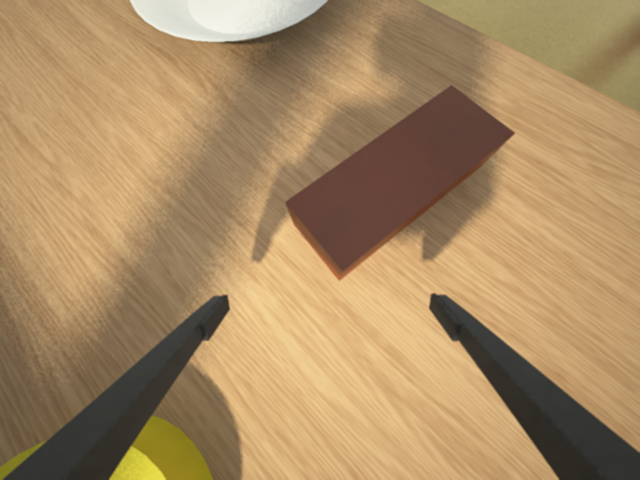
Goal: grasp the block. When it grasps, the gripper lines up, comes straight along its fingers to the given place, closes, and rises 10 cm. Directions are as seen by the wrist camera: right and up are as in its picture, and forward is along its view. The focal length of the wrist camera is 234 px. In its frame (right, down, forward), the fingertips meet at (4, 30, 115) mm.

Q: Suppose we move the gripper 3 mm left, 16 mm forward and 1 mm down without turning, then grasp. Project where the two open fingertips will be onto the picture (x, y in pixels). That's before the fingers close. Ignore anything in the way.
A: (234, 295) and (409, 294)

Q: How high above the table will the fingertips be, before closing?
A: 10 mm

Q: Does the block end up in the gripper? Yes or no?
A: No

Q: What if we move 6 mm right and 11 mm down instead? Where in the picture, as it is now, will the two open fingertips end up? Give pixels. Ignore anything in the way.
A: (240, 324) and (441, 323)

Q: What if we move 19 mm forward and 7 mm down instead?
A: (241, 306) and (413, 305)

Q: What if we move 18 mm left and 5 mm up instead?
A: (192, 292) and (391, 290)
